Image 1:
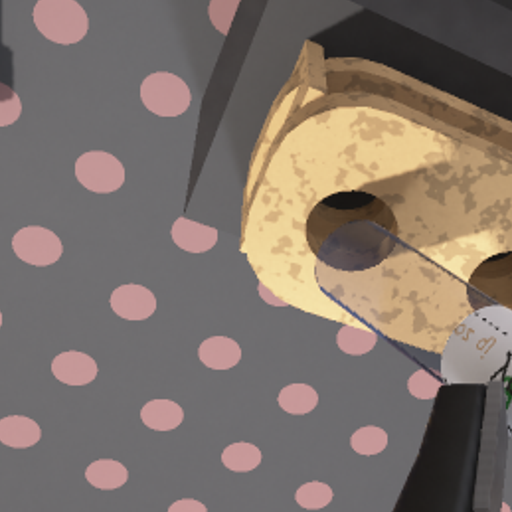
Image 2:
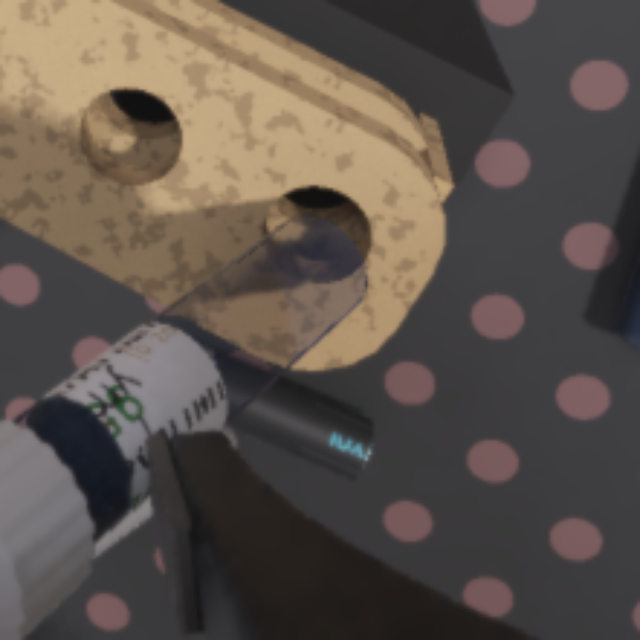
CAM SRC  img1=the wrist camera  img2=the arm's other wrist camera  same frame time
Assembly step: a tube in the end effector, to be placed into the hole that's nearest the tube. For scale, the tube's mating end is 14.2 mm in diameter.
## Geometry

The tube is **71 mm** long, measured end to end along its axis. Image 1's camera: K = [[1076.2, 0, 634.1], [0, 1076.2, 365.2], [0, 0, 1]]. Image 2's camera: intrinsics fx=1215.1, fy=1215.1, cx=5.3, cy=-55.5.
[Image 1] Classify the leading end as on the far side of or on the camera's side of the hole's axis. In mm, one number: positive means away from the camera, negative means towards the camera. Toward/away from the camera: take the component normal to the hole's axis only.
+0.5
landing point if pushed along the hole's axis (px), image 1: (348, 234)
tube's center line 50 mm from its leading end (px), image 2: (91, 449)
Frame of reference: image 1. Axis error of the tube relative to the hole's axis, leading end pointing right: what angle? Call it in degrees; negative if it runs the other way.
-28
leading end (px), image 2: (321, 262)
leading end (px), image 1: (351, 259)
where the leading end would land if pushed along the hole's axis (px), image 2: (321, 232)
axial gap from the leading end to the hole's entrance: 8.9 mm
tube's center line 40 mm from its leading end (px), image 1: (504, 367)
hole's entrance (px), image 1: (352, 231)
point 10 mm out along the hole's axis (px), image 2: (316, 269)
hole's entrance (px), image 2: (316, 235)
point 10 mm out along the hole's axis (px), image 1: (355, 259)
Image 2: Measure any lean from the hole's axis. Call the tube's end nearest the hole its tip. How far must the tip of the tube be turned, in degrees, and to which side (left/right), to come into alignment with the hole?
28 degrees, left
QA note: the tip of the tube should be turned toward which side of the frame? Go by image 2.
Left
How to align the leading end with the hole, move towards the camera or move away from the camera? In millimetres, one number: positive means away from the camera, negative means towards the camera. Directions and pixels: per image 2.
+0.4
